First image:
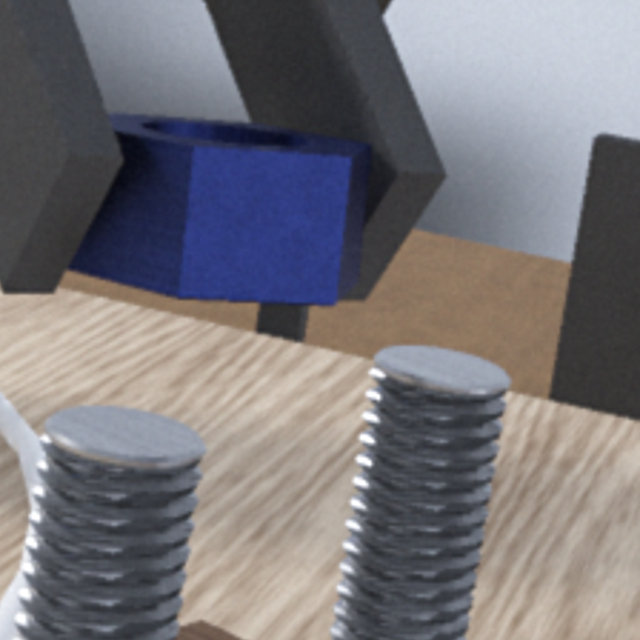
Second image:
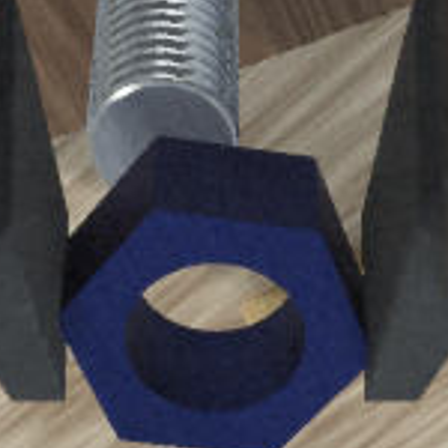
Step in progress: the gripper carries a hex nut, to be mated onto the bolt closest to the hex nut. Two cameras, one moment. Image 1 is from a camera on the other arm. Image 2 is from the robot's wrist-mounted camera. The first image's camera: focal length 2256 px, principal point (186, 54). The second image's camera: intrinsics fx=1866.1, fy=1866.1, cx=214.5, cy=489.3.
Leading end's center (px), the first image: (212, 277)
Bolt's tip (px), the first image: (125, 430)
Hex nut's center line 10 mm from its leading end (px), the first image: (223, 171)
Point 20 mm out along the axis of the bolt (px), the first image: (155, 225)
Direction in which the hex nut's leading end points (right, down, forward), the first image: [-0.10, 0.99, 0.06]
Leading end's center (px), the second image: (215, 260)
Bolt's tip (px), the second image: (162, 147)
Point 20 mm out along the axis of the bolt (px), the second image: (158, 266)
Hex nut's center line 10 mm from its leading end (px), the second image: (215, 318)
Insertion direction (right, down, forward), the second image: [0.00, -0.70, 0.72]
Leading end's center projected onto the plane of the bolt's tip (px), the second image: (215, 167)
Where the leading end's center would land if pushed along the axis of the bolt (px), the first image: (188, 438)

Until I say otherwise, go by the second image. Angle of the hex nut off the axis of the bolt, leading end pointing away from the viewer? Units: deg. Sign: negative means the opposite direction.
5

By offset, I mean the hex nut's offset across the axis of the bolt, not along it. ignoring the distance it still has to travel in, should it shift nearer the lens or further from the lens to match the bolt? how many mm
nearer the lens, 2.3 mm

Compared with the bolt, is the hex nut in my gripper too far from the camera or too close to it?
It's too far from the camera.

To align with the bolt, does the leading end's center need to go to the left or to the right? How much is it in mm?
5.5 mm left

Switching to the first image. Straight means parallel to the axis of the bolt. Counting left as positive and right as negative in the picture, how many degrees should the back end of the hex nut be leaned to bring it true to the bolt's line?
-2°

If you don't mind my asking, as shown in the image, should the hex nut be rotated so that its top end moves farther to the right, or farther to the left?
Its top end should move 2° farther to the right.

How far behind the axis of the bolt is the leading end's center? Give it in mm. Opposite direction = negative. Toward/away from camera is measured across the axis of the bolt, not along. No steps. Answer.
0.3
